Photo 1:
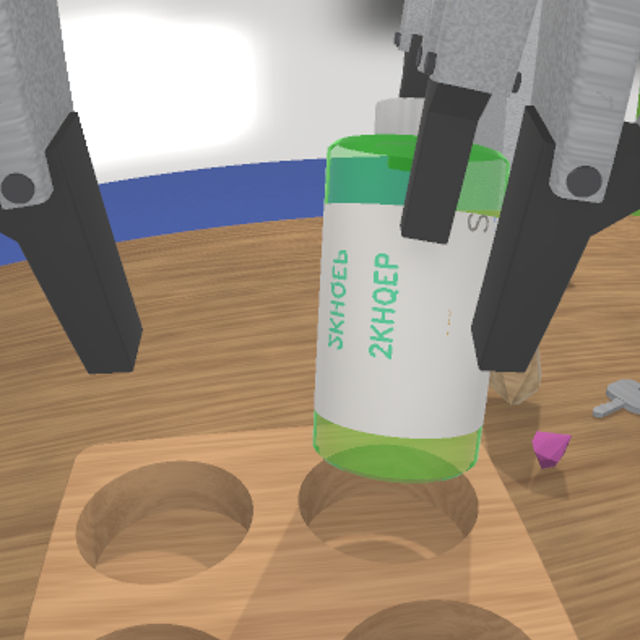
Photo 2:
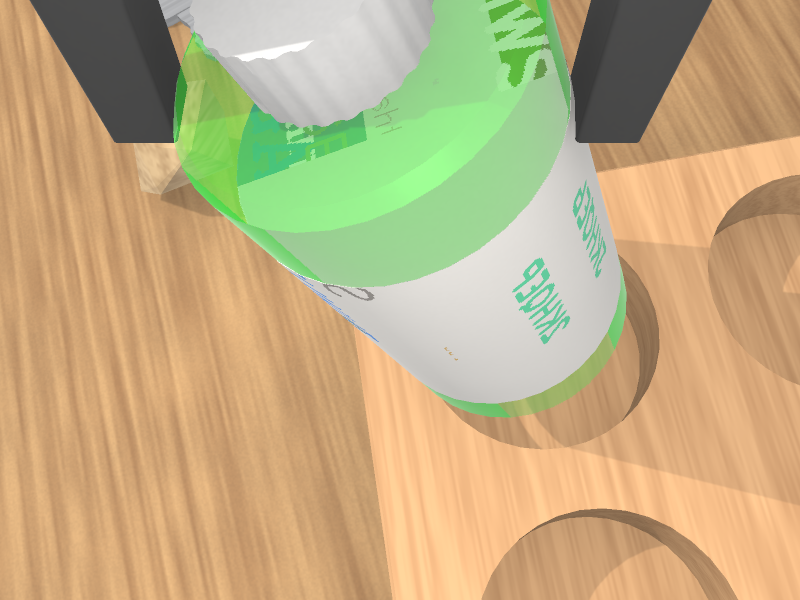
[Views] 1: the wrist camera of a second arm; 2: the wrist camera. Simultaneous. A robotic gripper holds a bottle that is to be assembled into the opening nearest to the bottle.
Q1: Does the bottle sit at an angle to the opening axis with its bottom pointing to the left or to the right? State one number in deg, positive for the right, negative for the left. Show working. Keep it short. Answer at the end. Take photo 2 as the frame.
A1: Bottom at (510, 308)
50 mm back along its center line: (438, 197)
If it were straight, that would be at (525, 202)
The difference has a component of 86.5 px to the left
At about 6.18 px/mm, that's 86.5 / 6.18 = 14.0 mm
Its top leans asin(14.0 / 50) = 16° that way, so its bottom points to the right
Answer: 16
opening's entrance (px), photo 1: (388, 497)
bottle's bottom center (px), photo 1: (394, 452)
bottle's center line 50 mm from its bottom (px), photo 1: (409, 286)
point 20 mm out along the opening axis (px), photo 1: (392, 443)
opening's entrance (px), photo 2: (537, 330)
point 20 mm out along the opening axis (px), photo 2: (545, 300)
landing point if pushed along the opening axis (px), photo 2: (507, 325)
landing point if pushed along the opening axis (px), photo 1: (392, 483)

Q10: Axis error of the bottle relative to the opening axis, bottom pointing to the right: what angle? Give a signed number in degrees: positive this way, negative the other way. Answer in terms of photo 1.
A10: -1
